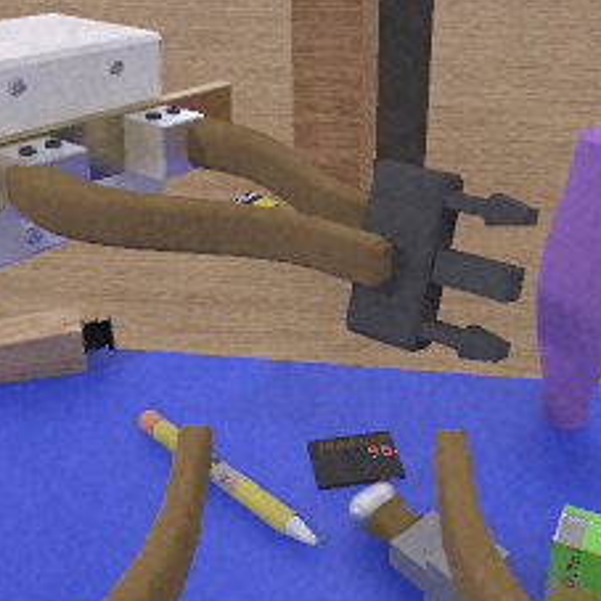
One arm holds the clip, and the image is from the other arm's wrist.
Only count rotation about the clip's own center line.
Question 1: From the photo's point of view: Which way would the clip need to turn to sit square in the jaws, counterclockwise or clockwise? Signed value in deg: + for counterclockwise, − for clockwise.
+18
